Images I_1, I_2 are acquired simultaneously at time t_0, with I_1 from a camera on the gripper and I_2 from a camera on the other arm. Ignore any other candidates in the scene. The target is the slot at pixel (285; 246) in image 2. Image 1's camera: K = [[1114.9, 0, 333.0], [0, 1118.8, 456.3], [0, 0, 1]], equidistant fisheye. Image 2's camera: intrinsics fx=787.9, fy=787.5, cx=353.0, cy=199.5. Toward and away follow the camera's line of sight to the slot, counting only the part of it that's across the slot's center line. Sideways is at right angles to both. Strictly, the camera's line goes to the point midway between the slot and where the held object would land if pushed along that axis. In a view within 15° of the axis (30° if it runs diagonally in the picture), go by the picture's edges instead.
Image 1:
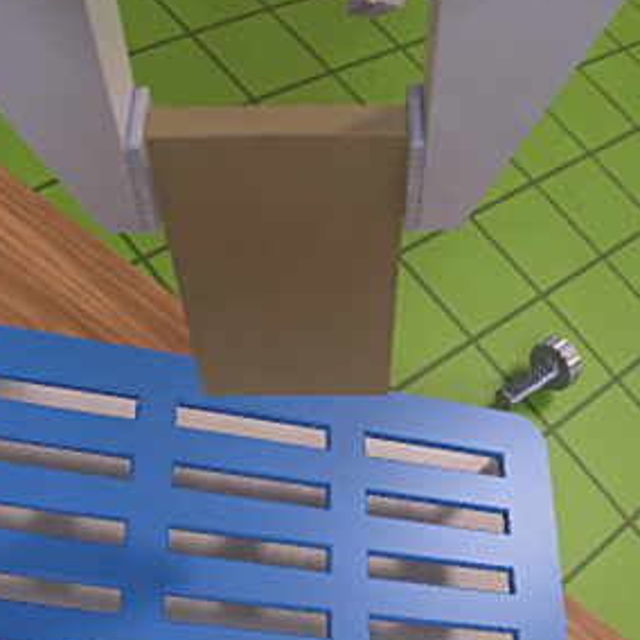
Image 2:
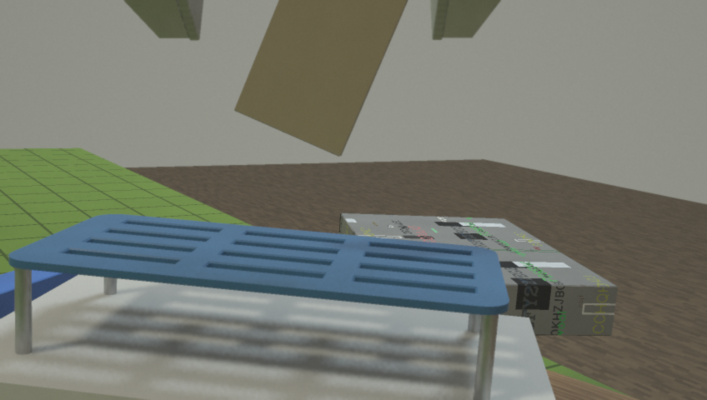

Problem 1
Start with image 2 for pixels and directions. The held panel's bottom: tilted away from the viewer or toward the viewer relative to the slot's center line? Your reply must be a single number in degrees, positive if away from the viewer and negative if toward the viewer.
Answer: -1
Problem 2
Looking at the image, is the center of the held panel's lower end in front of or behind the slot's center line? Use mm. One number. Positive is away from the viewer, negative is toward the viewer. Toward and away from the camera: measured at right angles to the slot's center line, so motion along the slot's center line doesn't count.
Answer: -17.9
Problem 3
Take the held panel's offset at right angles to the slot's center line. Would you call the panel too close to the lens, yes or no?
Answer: Yes
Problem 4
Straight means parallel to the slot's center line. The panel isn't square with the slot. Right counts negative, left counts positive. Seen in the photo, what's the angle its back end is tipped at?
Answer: -20°
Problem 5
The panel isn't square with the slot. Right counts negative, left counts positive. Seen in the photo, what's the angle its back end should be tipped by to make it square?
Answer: 20°
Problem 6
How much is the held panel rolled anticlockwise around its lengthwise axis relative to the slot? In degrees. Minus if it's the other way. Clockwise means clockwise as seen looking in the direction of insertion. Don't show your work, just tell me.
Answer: 0
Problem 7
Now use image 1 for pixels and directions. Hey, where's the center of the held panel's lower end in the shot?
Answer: (296,383)
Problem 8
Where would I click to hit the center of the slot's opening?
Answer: (250,548)
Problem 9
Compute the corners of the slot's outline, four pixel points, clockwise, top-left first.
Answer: (170,524), (329,545), (330,571), (168,550)
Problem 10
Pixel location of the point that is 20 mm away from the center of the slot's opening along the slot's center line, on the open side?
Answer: (275,511)
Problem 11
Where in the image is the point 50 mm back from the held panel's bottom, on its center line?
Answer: (284,238)
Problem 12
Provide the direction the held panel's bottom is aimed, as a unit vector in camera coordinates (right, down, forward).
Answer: [0.01, 0.41, 0.91]
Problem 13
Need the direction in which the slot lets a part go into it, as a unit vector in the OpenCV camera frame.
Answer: [-0.32, 0.46, 0.83]
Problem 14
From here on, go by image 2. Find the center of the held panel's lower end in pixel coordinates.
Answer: (288,133)
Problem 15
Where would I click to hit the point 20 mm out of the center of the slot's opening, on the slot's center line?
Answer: (288,191)
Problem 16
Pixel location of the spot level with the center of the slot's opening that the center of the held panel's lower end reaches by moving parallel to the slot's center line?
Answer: (281,259)
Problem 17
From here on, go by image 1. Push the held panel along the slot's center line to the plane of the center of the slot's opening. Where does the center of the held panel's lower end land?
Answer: (243,476)
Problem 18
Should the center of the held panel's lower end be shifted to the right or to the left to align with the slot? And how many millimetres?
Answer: right, 10.0 mm
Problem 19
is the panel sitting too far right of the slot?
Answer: no
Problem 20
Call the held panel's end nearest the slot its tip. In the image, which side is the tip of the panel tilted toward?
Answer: Right
